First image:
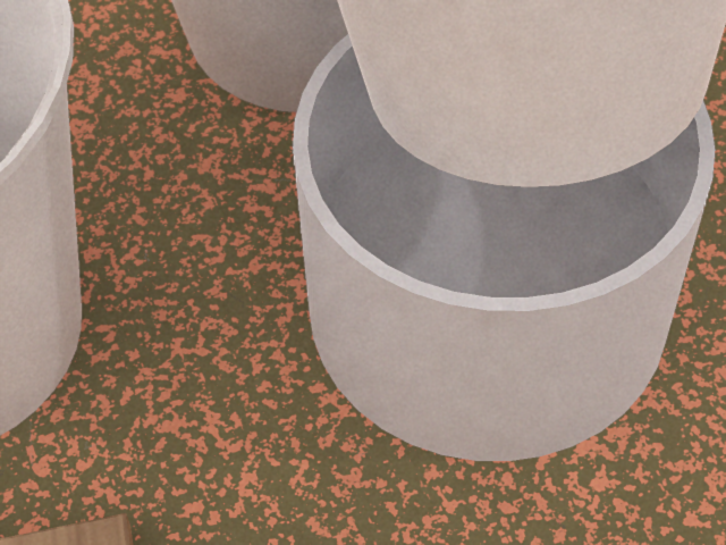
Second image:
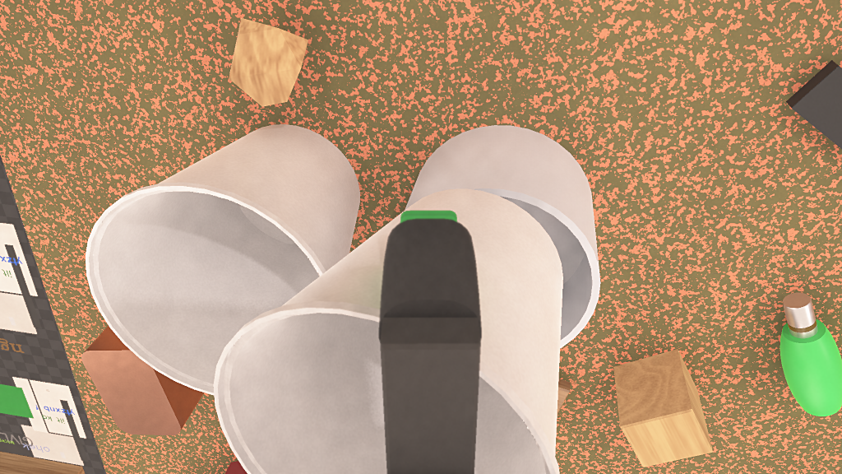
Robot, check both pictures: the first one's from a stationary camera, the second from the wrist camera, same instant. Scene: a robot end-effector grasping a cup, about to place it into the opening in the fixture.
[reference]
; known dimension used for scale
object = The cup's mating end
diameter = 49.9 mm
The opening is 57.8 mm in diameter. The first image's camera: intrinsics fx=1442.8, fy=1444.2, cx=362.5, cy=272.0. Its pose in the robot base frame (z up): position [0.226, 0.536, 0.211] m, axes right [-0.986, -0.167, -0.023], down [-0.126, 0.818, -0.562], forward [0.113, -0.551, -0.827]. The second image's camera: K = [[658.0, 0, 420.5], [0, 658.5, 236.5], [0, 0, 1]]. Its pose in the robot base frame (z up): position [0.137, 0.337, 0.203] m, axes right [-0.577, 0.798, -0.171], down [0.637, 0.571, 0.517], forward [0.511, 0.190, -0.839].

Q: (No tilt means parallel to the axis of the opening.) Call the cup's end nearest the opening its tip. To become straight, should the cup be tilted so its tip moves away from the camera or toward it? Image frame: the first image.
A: It should be tilted so its tip moves away from the camera.
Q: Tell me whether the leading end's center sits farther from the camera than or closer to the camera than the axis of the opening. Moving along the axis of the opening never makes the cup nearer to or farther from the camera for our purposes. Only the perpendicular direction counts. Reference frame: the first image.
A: Farther
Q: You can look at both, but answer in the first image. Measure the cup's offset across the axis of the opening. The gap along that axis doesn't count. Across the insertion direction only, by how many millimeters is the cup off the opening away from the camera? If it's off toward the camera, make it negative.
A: +8 mm
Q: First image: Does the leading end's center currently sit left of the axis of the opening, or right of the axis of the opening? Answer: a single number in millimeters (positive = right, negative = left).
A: 4
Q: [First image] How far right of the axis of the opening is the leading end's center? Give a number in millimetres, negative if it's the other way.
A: 4
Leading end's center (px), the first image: (536, 70)
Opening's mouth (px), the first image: (502, 134)
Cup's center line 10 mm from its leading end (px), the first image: (534, 15)
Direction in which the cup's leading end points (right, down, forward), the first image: [0.11, 0.68, 0.72]
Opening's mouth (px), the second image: (490, 283)
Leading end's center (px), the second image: (473, 268)
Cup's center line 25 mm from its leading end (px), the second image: (445, 322)
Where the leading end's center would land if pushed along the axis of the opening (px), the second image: (475, 258)
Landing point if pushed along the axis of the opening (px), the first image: (533, 93)
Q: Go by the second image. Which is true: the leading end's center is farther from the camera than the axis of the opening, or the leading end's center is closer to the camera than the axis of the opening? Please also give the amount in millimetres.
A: 8 mm closer
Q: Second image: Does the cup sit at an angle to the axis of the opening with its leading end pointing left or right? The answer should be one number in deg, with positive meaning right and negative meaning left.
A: 10.2
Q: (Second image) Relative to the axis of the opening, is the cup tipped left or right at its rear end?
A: Left
